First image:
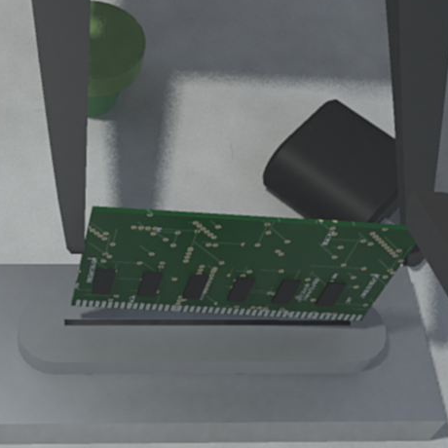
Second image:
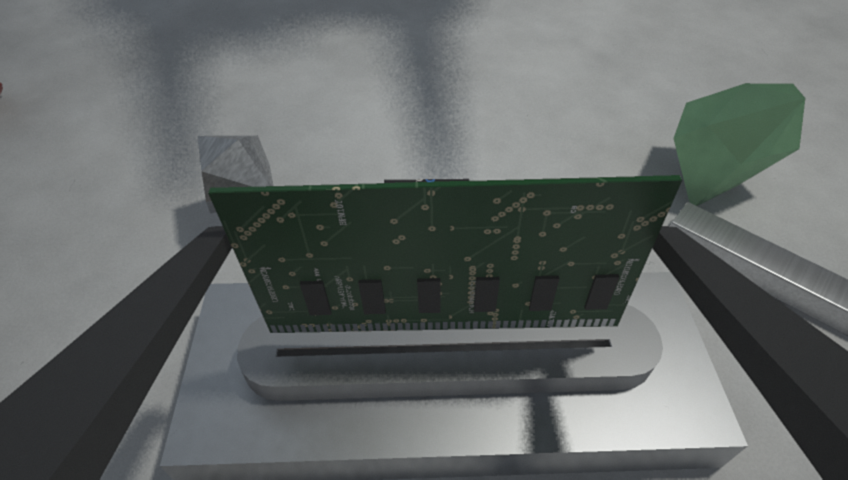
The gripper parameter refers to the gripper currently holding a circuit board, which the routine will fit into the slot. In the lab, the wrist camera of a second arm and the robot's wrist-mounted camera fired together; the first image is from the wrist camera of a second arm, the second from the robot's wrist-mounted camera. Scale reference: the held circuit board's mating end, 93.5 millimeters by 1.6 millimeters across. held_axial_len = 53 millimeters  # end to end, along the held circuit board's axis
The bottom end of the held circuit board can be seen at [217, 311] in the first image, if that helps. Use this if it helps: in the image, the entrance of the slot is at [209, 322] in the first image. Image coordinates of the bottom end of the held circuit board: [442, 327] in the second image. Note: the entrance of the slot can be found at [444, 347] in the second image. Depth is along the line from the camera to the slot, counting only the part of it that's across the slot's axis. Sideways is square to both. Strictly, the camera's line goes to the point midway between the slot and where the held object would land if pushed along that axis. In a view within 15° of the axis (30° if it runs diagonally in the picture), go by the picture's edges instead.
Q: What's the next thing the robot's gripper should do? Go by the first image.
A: Swing the circuit board's top 2° left, pivoting on its leading end. Twist it 2° counterclockwise, as seen from its top. Shift the circuit board 1.3 mm left and 0.5 mm farther from the camera. Then push it straight in.
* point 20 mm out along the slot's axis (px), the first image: [220, 291]
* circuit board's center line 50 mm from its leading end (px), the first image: [258, 224]
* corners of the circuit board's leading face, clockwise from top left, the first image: [78, 301], [352, 316], [353, 320], [78, 306]
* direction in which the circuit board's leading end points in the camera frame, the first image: [-0.11, 0.56, 0.82]
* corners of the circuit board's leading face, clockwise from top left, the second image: [280, 328], [607, 321], [608, 327], [279, 333]
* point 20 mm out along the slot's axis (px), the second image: [448, 307]
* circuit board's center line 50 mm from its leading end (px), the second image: [442, 195]
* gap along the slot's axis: 9.0 mm
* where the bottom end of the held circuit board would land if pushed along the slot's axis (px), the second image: [441, 344]
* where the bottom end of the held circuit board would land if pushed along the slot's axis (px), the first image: [212, 324]
